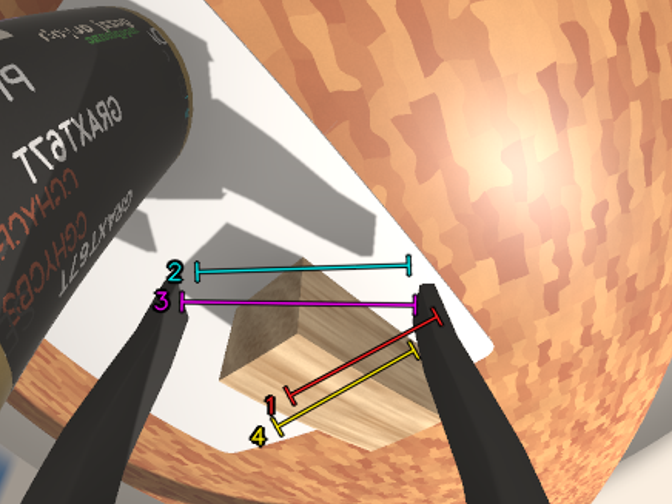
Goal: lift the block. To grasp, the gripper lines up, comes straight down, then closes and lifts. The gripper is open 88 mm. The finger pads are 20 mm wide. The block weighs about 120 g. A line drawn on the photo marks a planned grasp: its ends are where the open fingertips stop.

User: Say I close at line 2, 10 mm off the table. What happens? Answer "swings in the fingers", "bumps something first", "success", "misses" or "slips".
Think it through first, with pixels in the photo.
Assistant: Open fingertips: [197, 271] and [408, 265]
Way in: clear.
The fingers overlap it by 33 mm from their tips.
They meet a corner or a slope.
That's too steep for friction to hold.
Answer: slips
